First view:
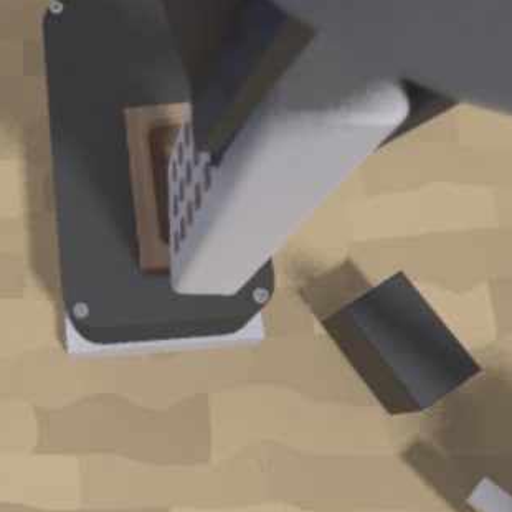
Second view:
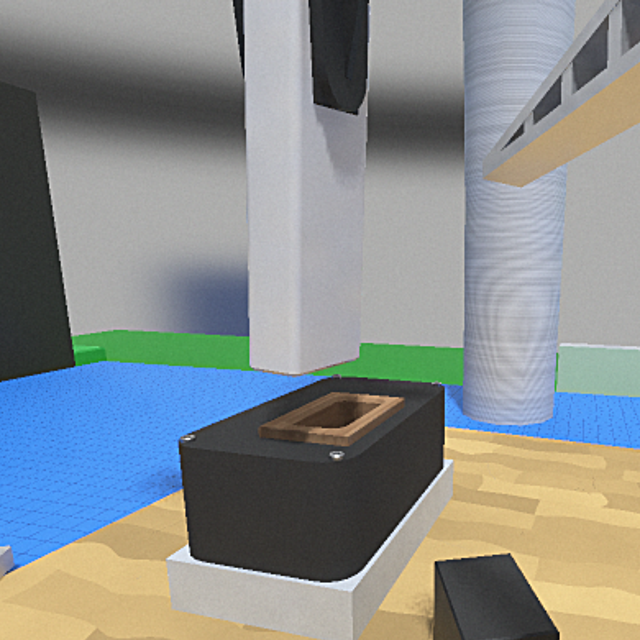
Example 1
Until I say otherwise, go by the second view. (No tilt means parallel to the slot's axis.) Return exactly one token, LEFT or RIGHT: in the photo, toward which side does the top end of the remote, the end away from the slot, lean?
RIGHT

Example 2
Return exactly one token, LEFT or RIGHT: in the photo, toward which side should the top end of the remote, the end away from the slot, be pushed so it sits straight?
LEFT

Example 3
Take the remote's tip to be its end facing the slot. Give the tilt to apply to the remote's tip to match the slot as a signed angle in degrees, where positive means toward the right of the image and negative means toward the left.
+3°

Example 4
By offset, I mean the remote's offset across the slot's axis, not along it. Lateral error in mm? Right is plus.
-10 mm

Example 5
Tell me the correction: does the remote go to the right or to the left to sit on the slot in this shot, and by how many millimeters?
To the right, 10 millimeters

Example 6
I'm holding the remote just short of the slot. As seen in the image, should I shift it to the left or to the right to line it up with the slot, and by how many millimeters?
To the right, 10 mm

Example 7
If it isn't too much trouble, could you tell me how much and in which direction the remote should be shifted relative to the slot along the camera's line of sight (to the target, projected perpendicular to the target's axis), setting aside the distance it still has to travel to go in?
19 mm away from the camera

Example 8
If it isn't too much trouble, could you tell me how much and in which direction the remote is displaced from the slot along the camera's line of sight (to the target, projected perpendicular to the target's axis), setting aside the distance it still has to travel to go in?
19 mm toward the camera

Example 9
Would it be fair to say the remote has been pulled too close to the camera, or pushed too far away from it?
pulled
